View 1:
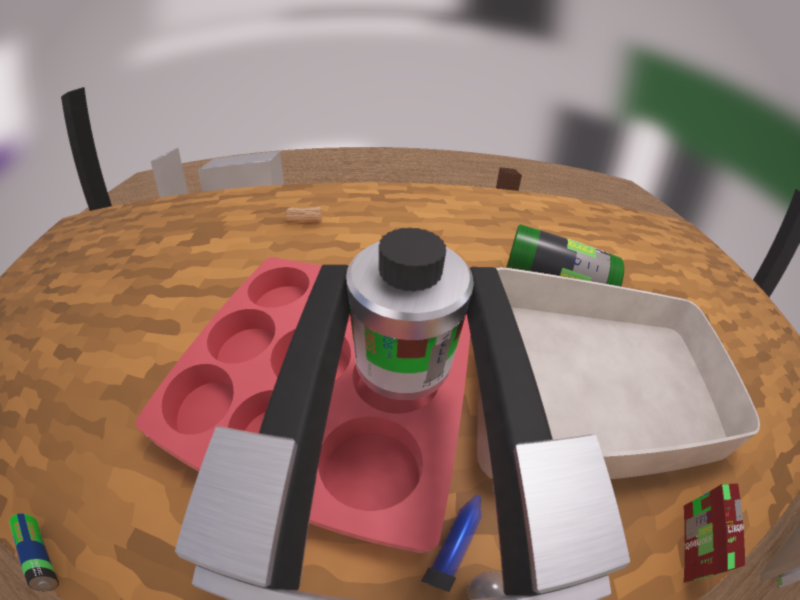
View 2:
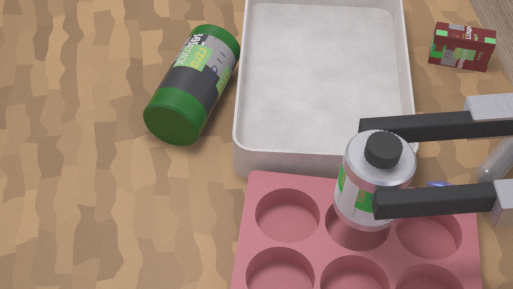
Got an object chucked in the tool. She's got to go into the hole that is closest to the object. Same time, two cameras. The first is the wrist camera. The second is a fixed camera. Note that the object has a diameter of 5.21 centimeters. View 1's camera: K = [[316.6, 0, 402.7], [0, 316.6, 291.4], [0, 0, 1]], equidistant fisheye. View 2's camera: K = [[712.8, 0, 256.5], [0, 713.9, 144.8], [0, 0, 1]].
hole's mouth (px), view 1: (396, 375)
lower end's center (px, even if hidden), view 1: (403, 360)
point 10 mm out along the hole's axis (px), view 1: (397, 365)
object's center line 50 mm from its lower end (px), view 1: (408, 293)
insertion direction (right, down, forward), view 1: [-0.05, 0.77, 0.63]
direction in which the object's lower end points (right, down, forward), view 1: [-0.05, 0.73, 0.68]
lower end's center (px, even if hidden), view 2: (365, 205)
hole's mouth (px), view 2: (357, 222)
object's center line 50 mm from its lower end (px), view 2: (377, 166)
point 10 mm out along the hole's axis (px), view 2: (359, 215)
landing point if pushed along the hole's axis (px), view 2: (361, 219)
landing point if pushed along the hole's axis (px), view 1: (401, 380)

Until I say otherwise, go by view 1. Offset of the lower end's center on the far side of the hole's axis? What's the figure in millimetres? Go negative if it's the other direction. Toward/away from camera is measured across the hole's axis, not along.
-3.9

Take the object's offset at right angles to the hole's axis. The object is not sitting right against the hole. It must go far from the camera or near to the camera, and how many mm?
Far from the camera, by 3.9 mm.

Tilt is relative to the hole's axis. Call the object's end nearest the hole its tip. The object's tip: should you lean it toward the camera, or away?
toward

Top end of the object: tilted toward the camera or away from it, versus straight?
Toward

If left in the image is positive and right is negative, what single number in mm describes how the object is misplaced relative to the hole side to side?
-3.3 mm

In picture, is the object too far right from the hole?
Yes
